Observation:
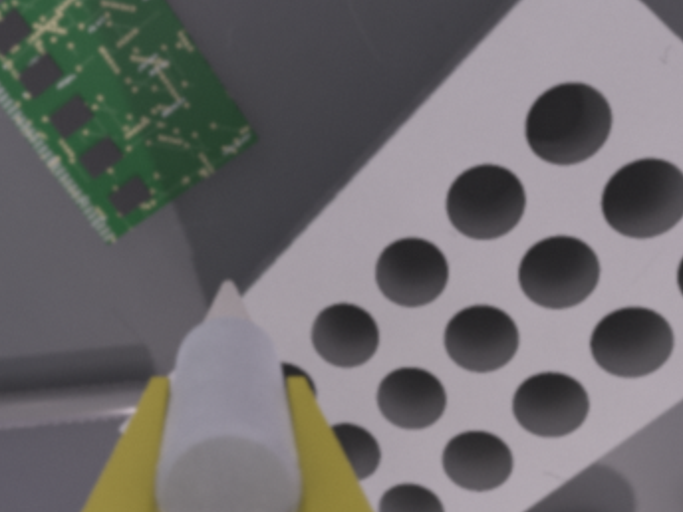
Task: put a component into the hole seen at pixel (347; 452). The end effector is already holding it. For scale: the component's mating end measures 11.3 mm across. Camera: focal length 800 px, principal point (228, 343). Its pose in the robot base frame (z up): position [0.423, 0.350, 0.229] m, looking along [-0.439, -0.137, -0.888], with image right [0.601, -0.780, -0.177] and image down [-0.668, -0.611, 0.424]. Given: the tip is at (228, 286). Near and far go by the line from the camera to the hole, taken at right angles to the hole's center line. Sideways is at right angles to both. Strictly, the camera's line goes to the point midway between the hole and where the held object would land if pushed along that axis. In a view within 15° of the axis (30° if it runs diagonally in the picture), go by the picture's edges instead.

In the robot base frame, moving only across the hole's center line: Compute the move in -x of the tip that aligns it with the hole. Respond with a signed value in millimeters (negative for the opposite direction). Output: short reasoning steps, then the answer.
Move right ≈ 37.0 mm, along [0.22, -0.97, 0.14]
Move away from the camera ≈ 23.8 mm, along [-0.98, -0.22, 0.04]
x: 37.0 × 0.22 + 23.8 × -0.98 = -15.2 mm
Final answer: 15.2
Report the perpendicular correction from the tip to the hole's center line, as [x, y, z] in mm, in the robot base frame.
[-15.1, -40.8, 6.0]
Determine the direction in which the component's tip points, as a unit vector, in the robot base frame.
[-0.20, 0.07, -0.98]
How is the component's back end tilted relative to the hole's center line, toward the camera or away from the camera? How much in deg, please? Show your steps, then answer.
Tip at (228, 286)
50 mm back along its center line: (228, 386)
If it were straight, that would be at (120, 387)
The difference has a component of 48.3 px toward the camera
At about 6.69 px/mm, that's 48.3 / 6.69 = 7.2 mm
Its back end leans asin(7.2 / 50) = 8° that way, so its tip points away from the camera
Final answer: toward, 8°
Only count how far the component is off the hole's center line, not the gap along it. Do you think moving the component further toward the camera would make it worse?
Yes
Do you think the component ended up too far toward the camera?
Yes
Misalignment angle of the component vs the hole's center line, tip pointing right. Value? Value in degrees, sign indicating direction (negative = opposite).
-14
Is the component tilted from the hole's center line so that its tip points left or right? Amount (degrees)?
left, 14°
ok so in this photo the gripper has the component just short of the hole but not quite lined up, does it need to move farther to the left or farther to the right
farther to the right
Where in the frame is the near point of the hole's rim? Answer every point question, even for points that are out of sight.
(364, 428)
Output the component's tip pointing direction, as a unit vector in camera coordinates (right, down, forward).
[0.00, -0.32, 0.95]
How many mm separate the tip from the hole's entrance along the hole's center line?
12.0 mm
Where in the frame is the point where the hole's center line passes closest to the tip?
(338, 480)
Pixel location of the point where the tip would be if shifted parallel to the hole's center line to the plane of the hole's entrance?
(245, 270)
